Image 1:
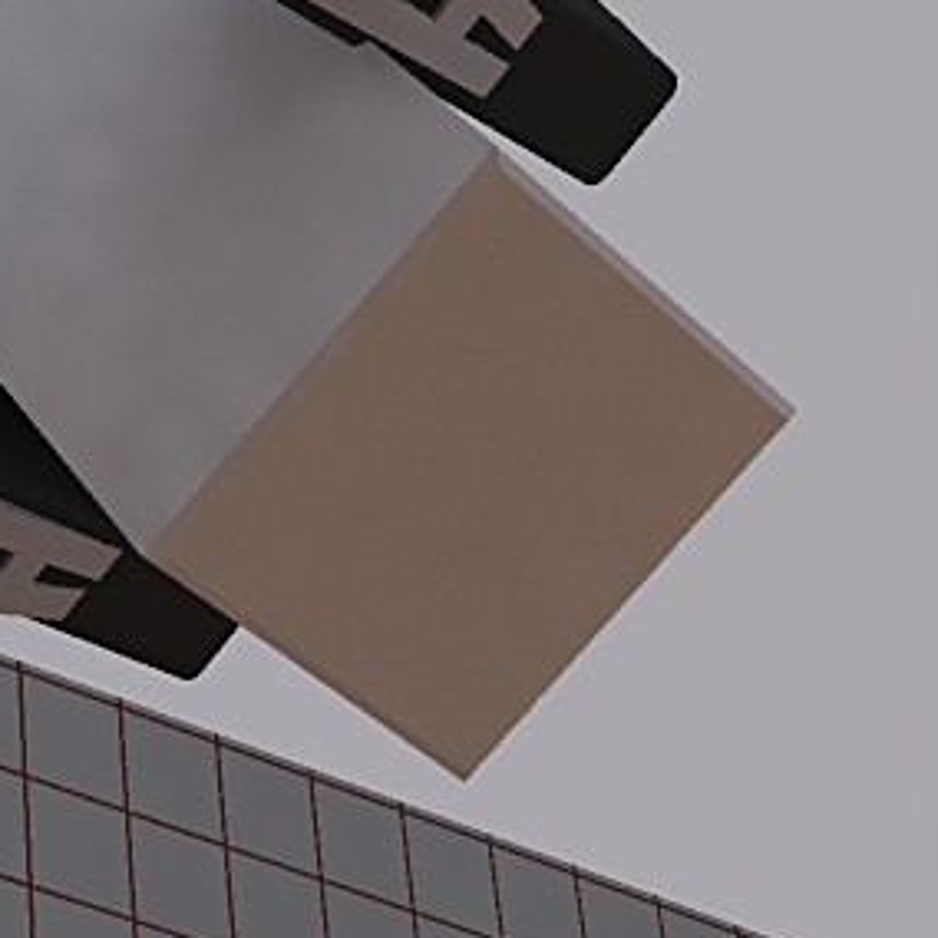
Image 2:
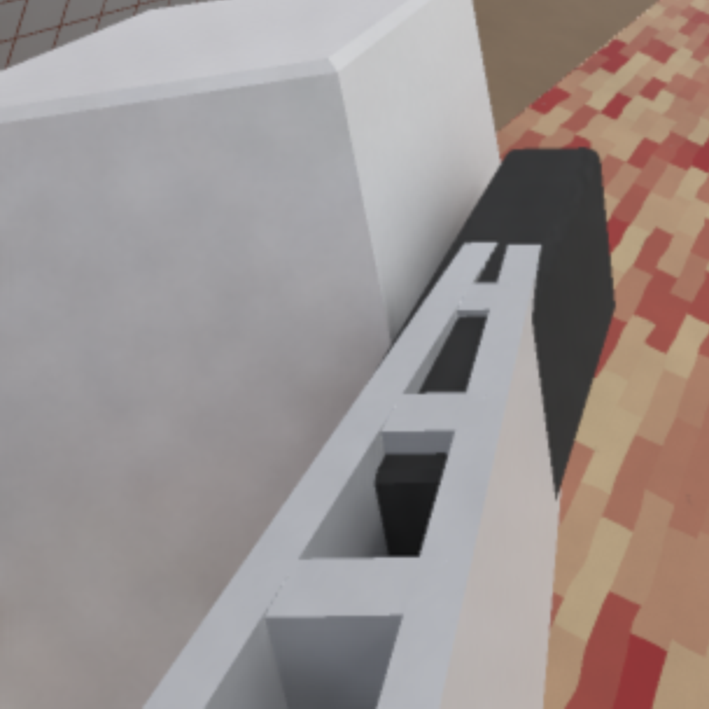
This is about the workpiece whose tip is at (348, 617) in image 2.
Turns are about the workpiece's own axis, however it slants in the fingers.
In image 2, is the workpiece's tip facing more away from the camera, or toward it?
Away

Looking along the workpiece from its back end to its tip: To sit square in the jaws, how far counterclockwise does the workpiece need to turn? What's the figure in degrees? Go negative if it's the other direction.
-7

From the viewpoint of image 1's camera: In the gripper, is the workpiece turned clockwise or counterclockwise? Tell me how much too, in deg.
7 degrees clockwise

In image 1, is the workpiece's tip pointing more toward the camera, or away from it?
Toward

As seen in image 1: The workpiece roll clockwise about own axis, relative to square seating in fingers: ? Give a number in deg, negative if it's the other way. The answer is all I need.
7

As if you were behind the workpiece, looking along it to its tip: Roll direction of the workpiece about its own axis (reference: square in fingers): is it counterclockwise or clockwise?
Counterclockwise
